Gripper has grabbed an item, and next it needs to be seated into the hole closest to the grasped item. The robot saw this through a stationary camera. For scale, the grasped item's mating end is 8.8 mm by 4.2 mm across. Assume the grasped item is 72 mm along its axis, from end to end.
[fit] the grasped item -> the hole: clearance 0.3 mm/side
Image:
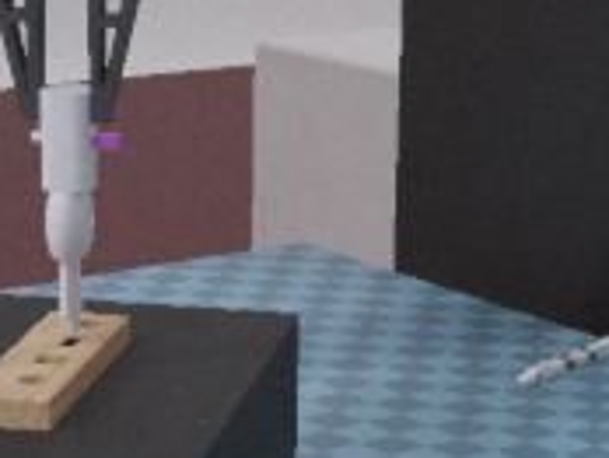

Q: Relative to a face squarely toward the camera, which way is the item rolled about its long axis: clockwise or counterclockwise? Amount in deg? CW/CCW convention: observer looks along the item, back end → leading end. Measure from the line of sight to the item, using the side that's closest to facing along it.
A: Hard to tell from this view: somewhere between 30.0° clockwise and 24.0° counterclockwise. I'd look again from closer, or from another side.

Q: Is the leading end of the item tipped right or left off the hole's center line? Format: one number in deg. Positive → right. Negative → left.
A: 0.0

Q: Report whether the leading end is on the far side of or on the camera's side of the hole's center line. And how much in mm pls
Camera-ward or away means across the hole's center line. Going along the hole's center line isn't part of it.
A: Can't tell exactly from this view: somewhere between 2.0 mm to the camera's side and 14.0 mm to the far side. A closer look or another angle would help.

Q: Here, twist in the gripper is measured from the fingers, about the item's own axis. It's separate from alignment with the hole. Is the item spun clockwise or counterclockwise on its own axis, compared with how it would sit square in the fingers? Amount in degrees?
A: Hard to tell from this view: probably between 28.0° clockwise and 26.0° counterclockwise. I'd look again from closer, or from another side.

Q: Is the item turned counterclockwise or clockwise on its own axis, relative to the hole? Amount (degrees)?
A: Can't tell exactly from this view: probably between 8.0° clockwise and 46.0° counterclockwise. A closer look or another angle would help.

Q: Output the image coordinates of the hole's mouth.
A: [71, 341]

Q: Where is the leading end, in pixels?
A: [70, 332]

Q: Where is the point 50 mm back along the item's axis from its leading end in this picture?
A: [69, 164]

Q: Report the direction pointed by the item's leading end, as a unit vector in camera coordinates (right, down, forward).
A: [-0.03, 0.96, 0.29]

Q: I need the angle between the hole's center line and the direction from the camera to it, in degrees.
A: 73.9°

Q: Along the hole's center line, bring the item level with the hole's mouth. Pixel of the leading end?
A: [71, 341]
